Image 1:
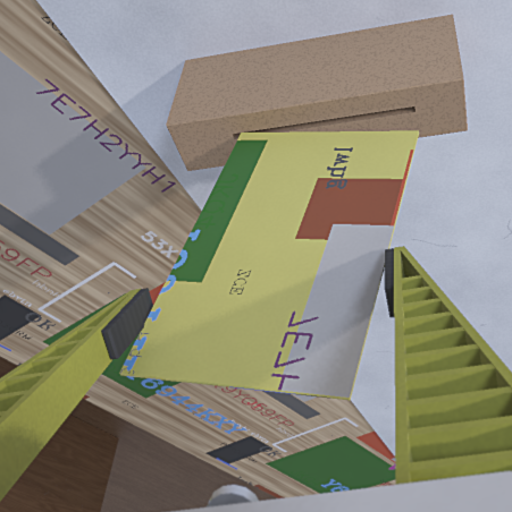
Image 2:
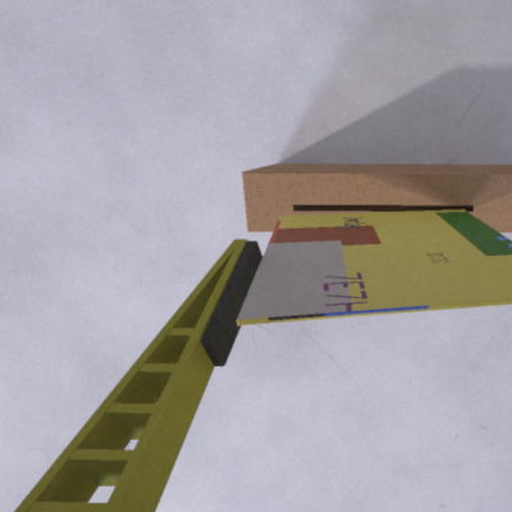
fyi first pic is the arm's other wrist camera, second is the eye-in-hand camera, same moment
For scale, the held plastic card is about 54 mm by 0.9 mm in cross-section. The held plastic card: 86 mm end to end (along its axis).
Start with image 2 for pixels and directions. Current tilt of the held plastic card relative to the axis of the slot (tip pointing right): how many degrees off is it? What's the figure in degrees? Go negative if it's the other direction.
-12
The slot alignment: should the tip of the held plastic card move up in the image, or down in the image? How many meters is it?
up, 0.0007 m
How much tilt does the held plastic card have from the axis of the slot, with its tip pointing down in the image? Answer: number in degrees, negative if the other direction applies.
-1
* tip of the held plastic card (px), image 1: [326, 132]
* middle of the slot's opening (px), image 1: [322, 123]
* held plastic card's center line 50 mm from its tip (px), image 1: [277, 261]
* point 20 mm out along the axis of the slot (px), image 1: [319, 167]
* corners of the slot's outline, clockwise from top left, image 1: [233, 133], [413, 106], [414, 112], [235, 139]
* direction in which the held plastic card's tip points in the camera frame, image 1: [0.23, -0.75, 0.61]
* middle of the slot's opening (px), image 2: [383, 208]
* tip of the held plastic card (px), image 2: [375, 213]
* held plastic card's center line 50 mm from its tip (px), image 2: [397, 252]
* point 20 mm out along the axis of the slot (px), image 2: [375, 219]
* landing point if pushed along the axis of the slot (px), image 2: [378, 210]
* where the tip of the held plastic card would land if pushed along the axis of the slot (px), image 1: [327, 120]
